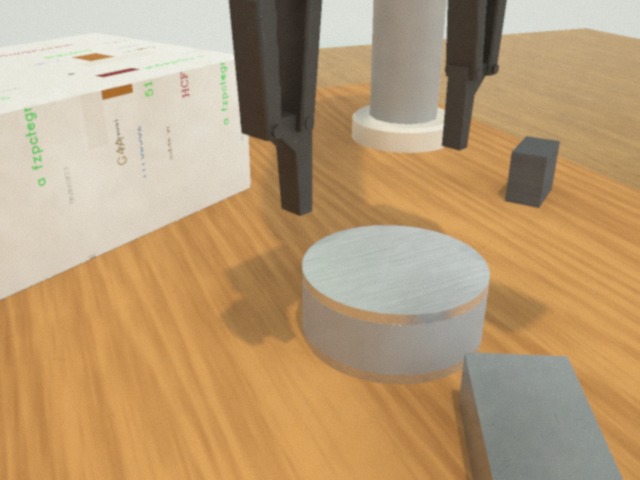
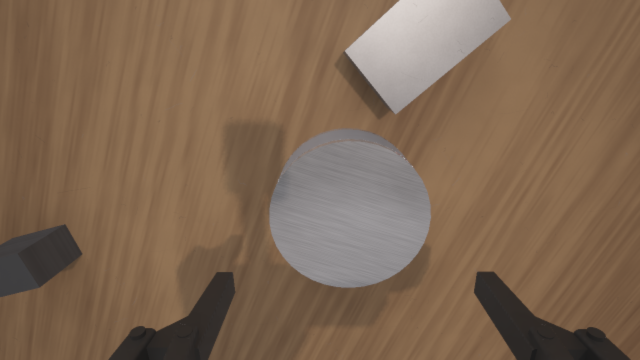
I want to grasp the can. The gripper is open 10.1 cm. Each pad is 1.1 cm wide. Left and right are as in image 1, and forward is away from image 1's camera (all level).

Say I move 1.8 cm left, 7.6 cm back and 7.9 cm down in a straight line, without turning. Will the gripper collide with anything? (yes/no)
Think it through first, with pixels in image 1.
Path of the gripper's tip: (385, 174) to (345, 435)
Height above the table: 7.6 cm to -0.3 cm
After 5.9 cm, a finger hits the can at (445, 266).
Answer: yes
